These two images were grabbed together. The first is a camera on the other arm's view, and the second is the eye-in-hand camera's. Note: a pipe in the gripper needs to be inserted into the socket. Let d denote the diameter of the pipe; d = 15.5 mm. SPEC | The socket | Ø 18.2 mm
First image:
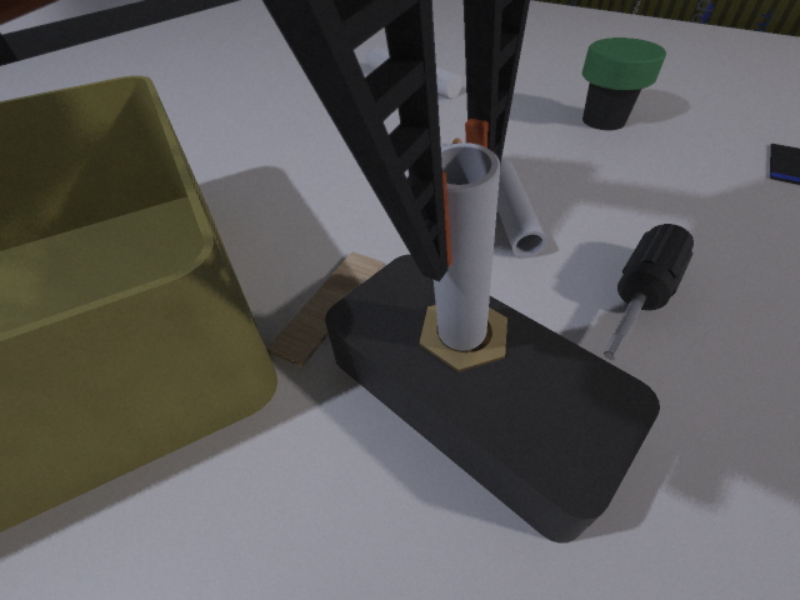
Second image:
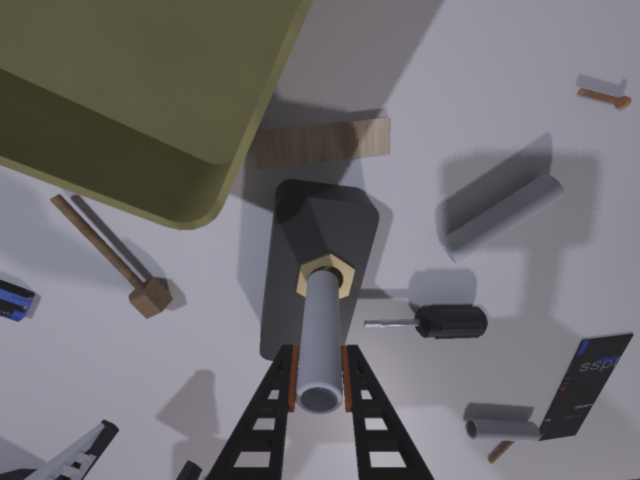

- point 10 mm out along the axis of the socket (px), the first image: (466, 310)
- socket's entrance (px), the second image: (325, 281)
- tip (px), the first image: (462, 329)
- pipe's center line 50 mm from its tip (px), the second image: (320, 366)

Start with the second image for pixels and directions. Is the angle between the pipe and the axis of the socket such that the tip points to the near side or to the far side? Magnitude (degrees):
far side, 2.1°

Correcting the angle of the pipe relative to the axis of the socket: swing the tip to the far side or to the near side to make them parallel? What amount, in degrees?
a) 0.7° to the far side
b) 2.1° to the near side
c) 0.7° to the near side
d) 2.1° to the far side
b
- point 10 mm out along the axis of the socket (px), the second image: (328, 293)
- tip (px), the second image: (322, 283)
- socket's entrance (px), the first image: (464, 330)
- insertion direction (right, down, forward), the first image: [0.04, 0.68, 0.74]

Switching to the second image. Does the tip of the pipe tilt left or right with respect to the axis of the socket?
right

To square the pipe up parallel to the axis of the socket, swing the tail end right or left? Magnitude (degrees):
right, 8.4°
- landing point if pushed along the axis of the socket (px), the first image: (461, 333)

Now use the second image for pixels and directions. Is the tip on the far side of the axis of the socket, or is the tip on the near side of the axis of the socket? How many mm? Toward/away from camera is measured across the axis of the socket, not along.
near side, 0.4 mm
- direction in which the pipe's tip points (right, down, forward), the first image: [0.12, 0.58, 0.81]
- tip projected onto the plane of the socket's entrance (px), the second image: (322, 281)
